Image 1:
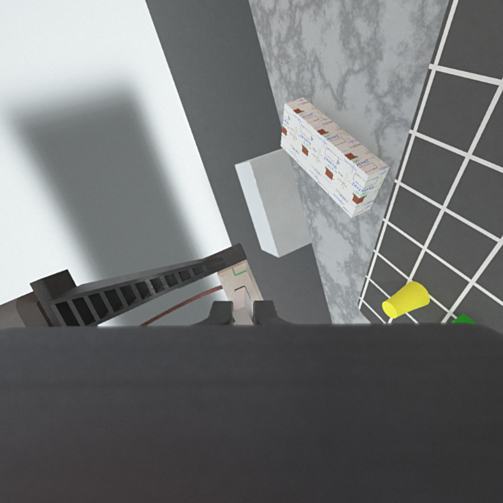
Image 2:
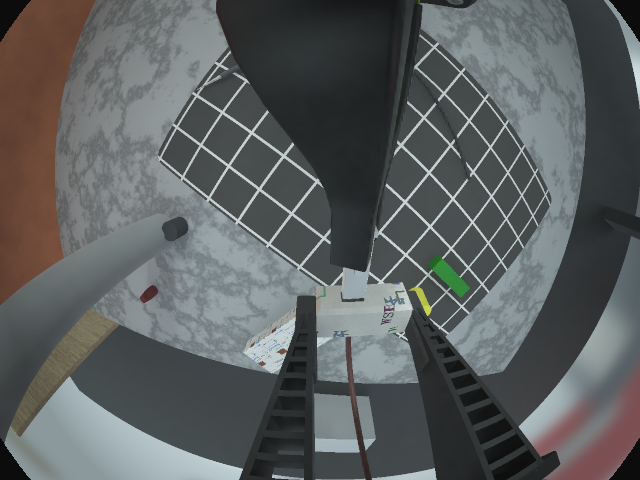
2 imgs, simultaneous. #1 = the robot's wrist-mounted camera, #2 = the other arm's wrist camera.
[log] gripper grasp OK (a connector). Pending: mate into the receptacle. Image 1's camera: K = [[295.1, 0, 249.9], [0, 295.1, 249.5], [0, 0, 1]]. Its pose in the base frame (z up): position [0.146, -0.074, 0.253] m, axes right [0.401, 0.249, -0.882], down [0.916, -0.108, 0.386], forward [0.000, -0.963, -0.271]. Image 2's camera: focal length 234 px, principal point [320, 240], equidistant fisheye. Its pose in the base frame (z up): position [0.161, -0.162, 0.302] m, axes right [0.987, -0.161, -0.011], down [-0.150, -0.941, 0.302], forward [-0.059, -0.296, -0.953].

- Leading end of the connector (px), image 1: [243, 296]
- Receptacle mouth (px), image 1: [242, 295]
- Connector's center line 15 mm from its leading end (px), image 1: [243, 307]
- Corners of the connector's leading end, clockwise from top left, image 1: [234, 290], [244, 286], [251, 301], [241, 306]
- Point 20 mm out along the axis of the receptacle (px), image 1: [245, 310]
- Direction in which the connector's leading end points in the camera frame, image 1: [-0.03, -0.15, 0.99]
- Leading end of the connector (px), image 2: [352, 294]
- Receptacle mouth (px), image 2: [352, 296]
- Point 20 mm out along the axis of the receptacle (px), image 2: [357, 252]
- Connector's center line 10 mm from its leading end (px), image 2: [355, 274]
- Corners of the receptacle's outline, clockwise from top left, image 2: [340, 291], [362, 290], [364, 301], [341, 302]
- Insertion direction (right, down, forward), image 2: [0.01, 0.84, 0.54]
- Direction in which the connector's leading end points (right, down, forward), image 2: [0.01, 0.82, 0.58]
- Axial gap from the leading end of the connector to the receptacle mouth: 1.2 mm
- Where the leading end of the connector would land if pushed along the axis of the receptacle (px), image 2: [352, 296]
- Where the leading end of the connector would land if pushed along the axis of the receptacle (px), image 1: [243, 295]

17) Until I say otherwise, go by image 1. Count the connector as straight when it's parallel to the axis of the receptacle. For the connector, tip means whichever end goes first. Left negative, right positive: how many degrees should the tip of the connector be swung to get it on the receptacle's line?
-3°

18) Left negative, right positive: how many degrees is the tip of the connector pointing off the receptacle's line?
3°

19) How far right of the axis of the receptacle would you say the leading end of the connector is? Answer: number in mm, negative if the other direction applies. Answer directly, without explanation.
+0.1

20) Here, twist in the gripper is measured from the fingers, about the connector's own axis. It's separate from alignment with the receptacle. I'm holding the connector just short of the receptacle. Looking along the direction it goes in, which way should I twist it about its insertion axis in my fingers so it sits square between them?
Clockwise

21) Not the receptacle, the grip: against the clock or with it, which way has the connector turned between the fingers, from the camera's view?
against

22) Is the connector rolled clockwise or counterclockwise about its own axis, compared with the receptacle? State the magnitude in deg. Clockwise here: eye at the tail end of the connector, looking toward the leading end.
1 degree counterclockwise

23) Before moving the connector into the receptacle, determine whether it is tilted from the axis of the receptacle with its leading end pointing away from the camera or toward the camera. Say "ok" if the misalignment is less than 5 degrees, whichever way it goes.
ok
